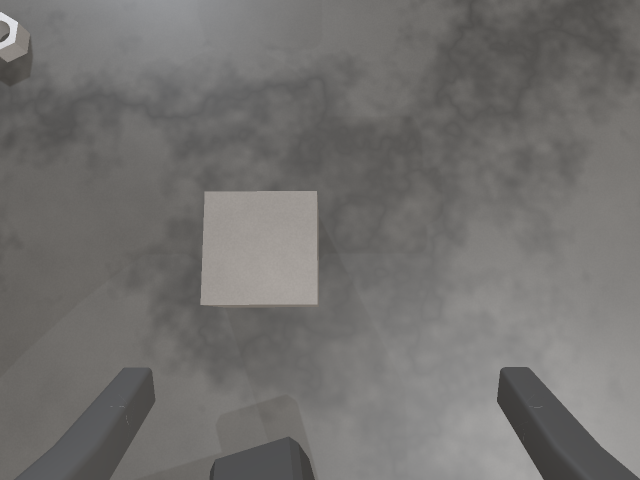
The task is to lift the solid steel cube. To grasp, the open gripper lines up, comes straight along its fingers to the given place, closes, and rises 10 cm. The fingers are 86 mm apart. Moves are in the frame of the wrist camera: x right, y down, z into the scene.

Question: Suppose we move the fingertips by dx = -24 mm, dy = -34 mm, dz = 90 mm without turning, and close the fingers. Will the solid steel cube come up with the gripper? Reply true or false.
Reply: true

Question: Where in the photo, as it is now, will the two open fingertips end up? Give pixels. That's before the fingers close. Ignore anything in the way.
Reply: [170, 246] and [365, 245]

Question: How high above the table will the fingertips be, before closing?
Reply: 22 mm

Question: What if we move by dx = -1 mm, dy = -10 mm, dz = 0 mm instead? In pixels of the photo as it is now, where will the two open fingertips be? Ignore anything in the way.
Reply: [150, 346] and [495, 345]

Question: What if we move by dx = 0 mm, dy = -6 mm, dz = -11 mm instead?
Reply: [135, 373] and [517, 372]

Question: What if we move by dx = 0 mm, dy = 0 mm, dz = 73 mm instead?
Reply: [217, 330] and [429, 329]

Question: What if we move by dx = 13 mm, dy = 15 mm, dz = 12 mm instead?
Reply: [215, 426] and [528, 426]

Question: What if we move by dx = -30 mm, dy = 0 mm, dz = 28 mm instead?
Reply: [90, 357] and [367, 357]

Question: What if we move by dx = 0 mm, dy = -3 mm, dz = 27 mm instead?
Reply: [184, 348] and [465, 347]
